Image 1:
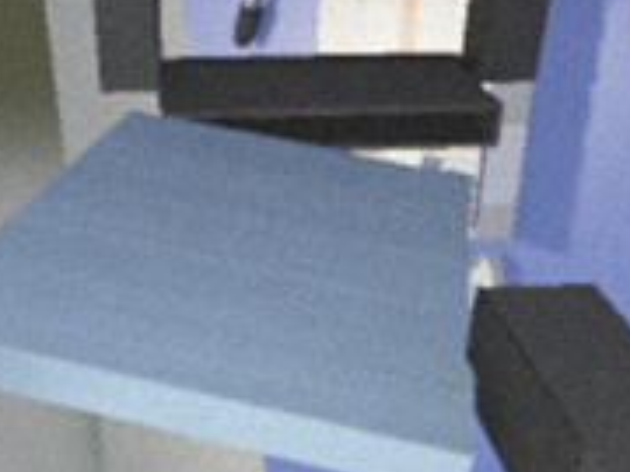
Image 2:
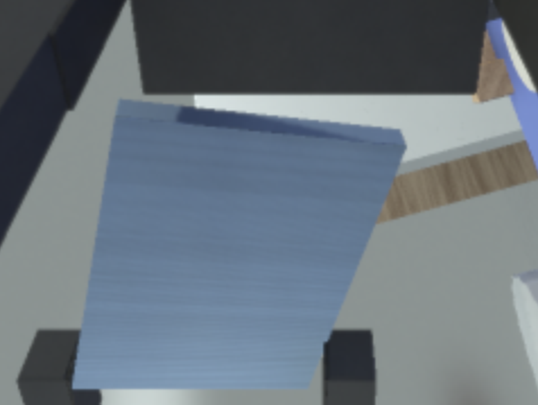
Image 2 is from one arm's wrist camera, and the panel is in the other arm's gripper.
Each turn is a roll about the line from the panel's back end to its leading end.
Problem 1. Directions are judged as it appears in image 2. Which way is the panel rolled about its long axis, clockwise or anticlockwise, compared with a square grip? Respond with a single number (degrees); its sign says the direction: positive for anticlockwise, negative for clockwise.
8
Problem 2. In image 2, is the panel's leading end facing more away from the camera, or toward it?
Toward
